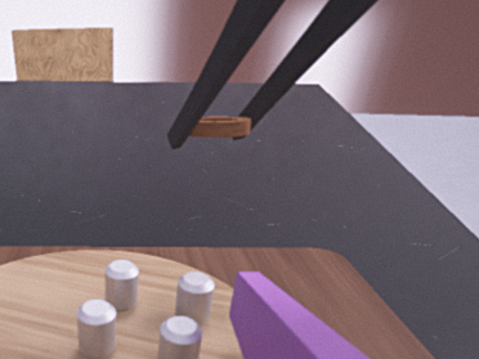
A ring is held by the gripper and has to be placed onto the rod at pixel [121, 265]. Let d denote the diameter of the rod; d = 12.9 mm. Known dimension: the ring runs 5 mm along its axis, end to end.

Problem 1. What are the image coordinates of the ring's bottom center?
(214, 133)
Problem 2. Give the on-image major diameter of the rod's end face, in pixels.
23 px
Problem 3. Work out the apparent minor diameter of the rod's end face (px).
12 px
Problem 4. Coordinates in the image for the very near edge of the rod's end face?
(120, 271)
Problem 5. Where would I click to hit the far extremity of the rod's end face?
(123, 260)
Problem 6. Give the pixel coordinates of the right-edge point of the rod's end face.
(133, 266)
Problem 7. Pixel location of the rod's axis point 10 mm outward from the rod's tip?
(122, 242)
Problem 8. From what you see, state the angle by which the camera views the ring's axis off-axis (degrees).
83.8°
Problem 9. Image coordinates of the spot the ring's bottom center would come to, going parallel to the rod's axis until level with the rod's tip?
(199, 247)
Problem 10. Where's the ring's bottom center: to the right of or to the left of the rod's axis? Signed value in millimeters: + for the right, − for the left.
+29.7
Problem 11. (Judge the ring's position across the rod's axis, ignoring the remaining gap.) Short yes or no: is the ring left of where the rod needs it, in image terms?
No
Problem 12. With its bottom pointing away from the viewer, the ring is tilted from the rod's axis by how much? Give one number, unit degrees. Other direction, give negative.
-7.5
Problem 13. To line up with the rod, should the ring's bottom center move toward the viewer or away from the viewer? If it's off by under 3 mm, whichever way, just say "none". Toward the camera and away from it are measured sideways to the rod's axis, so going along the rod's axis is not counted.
toward
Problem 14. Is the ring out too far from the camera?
Yes
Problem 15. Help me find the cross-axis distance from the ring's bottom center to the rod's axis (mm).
35.0 mm
